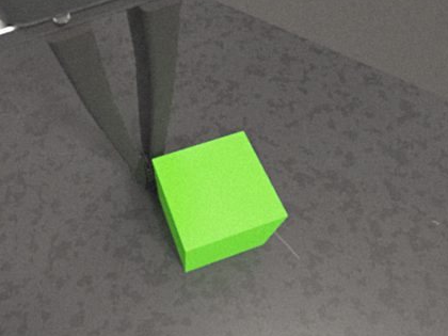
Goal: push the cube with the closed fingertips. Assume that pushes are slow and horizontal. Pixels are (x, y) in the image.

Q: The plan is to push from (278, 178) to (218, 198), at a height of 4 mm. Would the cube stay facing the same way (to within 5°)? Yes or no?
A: No
